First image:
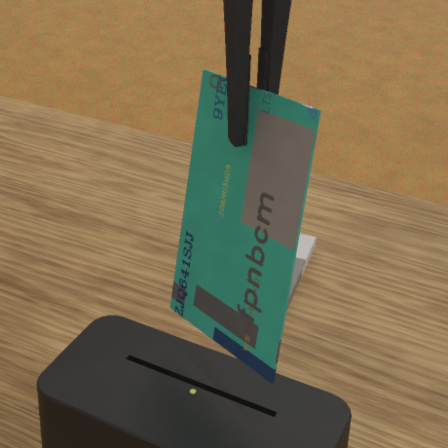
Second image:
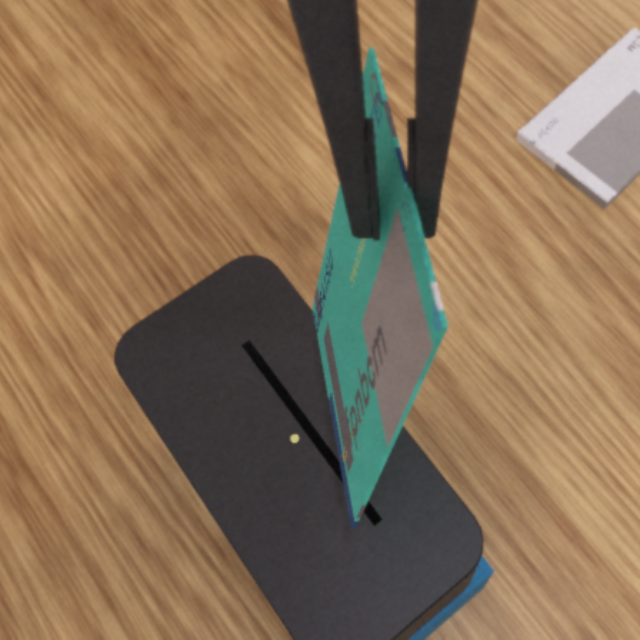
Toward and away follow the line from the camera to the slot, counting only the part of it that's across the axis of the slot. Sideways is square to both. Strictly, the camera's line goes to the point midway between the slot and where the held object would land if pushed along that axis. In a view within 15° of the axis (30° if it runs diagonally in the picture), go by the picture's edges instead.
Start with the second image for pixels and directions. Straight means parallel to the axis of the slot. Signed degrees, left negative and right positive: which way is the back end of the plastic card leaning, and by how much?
+14°

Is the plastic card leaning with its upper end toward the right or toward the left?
Its upper end is leaning toward the right.

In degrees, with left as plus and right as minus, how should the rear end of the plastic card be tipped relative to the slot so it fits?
+14°

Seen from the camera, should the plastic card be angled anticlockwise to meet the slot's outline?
Yes

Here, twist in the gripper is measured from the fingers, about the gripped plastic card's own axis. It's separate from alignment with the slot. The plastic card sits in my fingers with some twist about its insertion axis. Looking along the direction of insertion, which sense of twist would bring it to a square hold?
Clockwise

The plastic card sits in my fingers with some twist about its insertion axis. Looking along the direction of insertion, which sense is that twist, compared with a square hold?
Counterclockwise

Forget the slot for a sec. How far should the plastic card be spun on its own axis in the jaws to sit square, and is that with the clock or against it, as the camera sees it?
13 degrees with the clock

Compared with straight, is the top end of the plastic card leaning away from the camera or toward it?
Away

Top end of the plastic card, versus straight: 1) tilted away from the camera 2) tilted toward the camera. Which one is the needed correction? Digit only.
2

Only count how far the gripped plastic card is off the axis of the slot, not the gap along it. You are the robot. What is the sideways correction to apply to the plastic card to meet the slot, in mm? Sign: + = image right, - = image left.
-6 mm

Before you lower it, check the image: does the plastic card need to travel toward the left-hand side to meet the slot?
Yes
